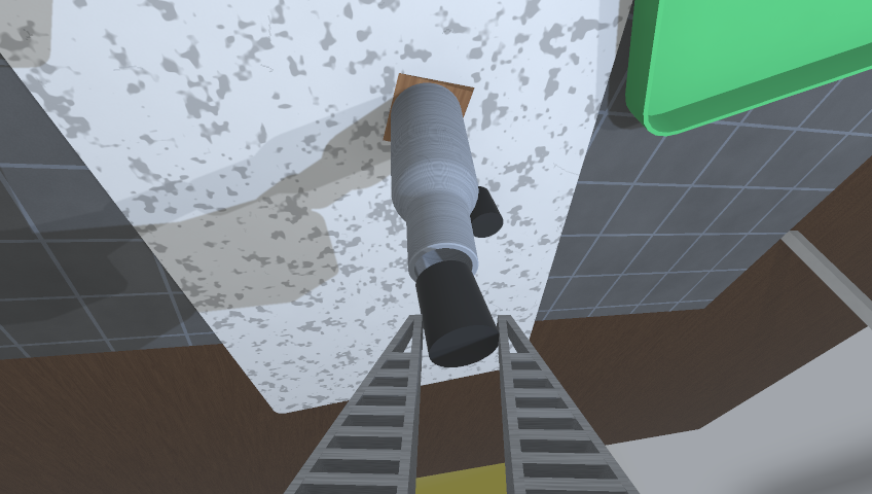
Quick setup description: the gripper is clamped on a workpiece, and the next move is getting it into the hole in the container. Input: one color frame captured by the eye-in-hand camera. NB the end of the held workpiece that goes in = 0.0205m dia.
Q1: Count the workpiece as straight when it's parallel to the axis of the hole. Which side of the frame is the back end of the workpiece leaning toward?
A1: Right
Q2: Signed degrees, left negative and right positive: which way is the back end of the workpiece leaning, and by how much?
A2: +8.7°
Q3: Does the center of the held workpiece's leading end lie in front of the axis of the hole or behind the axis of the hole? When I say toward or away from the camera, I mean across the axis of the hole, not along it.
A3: in front
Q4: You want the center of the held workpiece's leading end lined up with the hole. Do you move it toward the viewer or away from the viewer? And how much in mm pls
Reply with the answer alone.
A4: away, 6 mm
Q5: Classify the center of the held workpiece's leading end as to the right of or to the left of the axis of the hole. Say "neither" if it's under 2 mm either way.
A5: neither
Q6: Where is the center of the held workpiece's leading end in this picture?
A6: (444,280)
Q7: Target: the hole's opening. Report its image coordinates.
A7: (443,268)
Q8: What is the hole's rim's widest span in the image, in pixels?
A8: 59 px
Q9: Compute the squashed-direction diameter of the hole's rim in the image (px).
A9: 38 px
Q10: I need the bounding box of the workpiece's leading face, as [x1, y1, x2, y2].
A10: [415, 260, 472, 299]
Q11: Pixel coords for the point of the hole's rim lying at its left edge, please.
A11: (414,271)
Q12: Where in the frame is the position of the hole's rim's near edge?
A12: (441,248)
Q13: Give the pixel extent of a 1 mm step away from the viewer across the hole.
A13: 1.8
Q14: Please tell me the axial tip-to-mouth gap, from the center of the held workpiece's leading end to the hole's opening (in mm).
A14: 10 mm
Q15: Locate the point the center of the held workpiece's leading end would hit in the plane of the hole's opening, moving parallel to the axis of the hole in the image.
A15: (441,257)
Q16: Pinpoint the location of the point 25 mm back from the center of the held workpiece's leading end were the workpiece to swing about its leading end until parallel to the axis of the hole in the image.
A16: (451,346)
